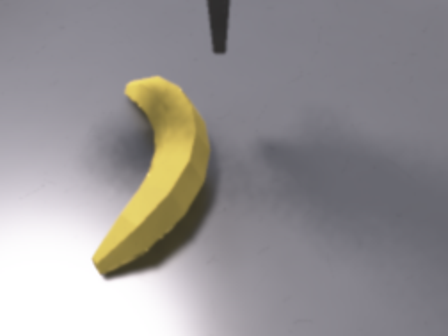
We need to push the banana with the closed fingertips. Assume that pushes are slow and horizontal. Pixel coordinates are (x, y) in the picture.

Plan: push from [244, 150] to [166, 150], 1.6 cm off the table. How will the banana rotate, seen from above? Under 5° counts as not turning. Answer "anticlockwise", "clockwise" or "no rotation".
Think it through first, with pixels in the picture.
In the picture, it goes mostly left.
The center of mass is at [166, 152].
The push's line passes through the center of mass.
Pushing left, through the center of mass, slides it with almost no turn.
Answer: no rotation
